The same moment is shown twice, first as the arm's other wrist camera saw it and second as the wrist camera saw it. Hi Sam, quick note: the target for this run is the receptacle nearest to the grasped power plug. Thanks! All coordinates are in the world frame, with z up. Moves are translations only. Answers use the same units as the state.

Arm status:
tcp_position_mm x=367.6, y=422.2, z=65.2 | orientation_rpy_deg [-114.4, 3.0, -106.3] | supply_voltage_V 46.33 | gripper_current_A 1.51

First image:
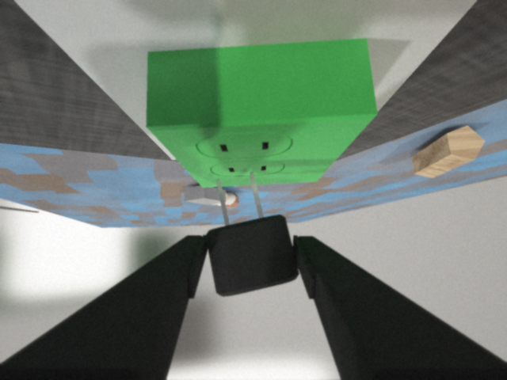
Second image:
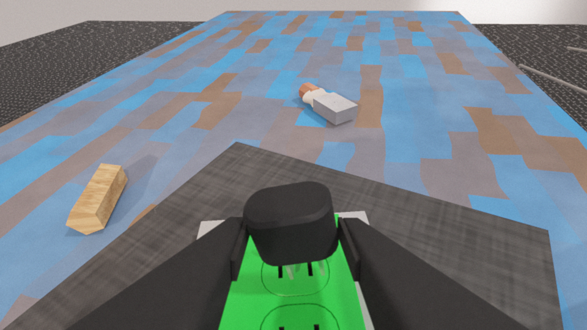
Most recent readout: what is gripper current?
1.51 A
